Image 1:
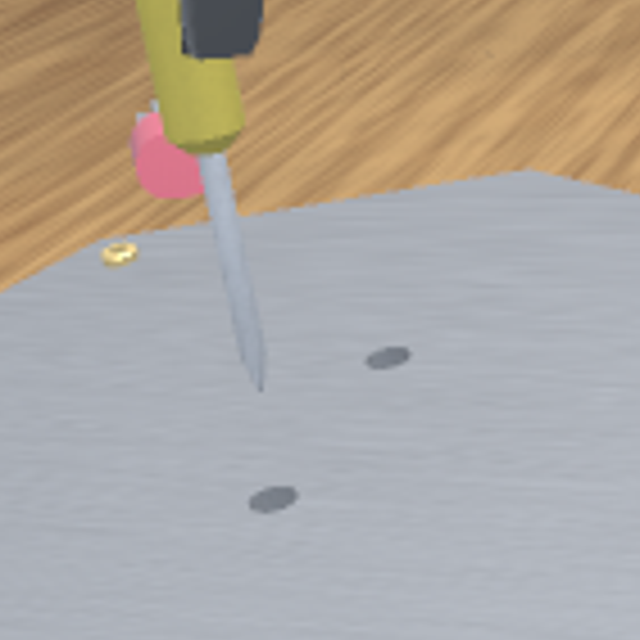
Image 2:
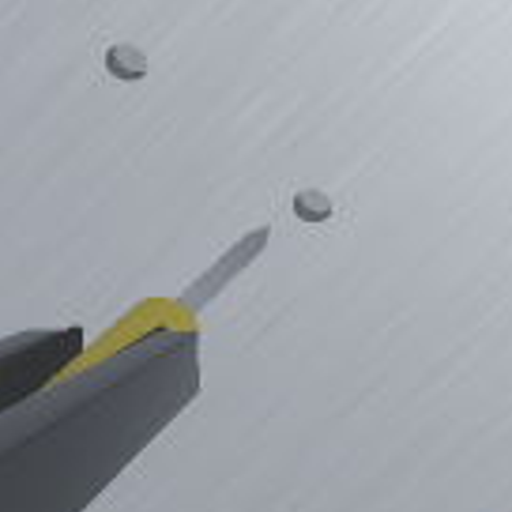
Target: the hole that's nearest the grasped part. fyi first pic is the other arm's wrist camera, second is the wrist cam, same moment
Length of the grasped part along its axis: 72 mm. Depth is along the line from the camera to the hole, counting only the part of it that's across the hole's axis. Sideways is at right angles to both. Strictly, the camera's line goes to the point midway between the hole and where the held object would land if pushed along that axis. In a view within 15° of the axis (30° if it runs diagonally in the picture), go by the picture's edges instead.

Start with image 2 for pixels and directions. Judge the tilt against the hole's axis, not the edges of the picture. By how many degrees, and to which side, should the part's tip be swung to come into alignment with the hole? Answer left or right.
8 degrees, left
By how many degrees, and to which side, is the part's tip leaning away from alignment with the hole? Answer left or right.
8 degrees, right
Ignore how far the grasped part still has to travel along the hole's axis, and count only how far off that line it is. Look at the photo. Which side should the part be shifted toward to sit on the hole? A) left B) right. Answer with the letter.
B
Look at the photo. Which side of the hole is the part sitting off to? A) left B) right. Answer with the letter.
A
